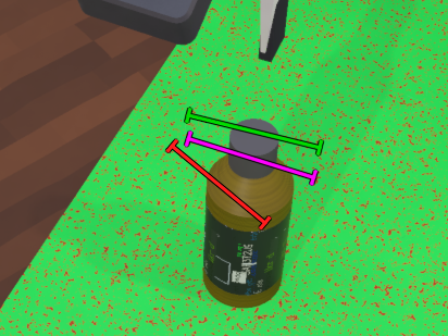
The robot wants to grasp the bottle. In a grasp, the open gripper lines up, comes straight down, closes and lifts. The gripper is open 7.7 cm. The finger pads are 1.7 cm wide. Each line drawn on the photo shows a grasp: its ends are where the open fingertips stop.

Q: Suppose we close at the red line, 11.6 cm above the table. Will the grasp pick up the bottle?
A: No
